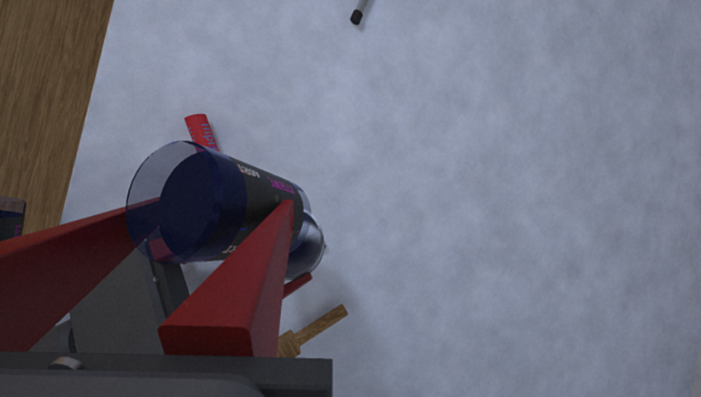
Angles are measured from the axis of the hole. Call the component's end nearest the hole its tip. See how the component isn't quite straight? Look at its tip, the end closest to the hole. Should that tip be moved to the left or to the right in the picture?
Left
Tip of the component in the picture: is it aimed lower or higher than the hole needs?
higher
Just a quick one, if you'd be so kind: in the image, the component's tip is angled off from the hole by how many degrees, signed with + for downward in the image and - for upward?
-9.7°
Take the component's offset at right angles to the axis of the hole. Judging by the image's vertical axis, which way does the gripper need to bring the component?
Down
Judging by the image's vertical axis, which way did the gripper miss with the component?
Up
